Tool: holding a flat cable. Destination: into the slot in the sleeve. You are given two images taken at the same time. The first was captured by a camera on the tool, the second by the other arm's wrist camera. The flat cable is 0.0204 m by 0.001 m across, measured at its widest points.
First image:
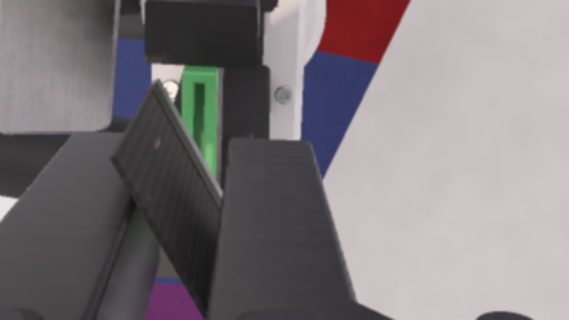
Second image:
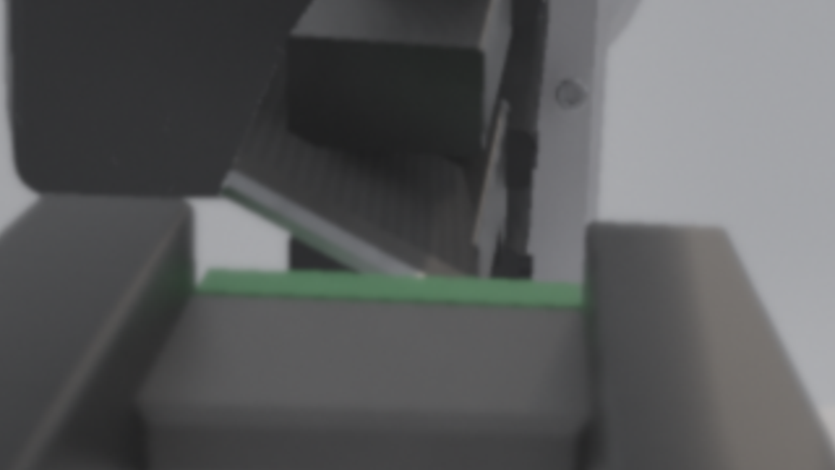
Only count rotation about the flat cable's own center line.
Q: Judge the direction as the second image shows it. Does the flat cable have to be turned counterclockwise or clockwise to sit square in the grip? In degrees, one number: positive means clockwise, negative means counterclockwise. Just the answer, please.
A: -29
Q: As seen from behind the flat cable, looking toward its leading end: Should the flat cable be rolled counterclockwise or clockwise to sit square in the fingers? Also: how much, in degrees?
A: Clockwise, 29°
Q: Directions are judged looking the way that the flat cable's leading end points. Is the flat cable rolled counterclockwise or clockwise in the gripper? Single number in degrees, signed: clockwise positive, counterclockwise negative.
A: -29
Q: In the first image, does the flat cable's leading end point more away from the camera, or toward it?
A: Away
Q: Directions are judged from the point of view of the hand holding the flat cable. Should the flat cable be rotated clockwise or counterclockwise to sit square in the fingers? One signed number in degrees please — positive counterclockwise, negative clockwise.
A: -29
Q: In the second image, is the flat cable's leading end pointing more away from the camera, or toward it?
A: Toward
